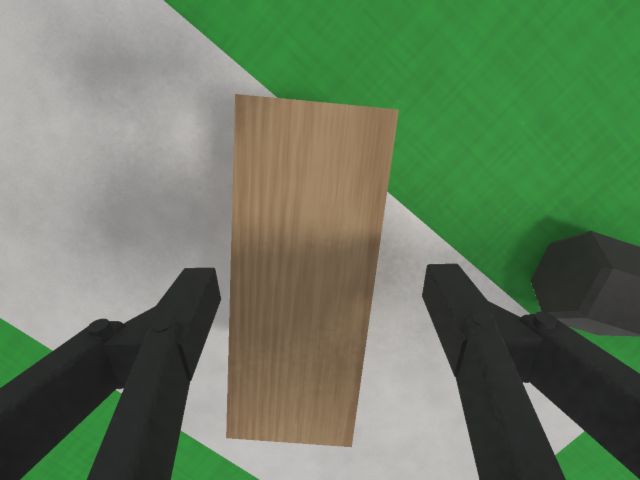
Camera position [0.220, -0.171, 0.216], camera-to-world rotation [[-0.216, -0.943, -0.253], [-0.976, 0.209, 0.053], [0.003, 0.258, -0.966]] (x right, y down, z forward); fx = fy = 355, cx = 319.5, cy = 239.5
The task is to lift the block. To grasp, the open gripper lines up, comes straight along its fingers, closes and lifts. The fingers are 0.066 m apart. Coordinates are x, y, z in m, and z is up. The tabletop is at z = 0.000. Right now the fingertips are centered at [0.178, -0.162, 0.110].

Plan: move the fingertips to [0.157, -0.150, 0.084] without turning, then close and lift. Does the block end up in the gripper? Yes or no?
Yes
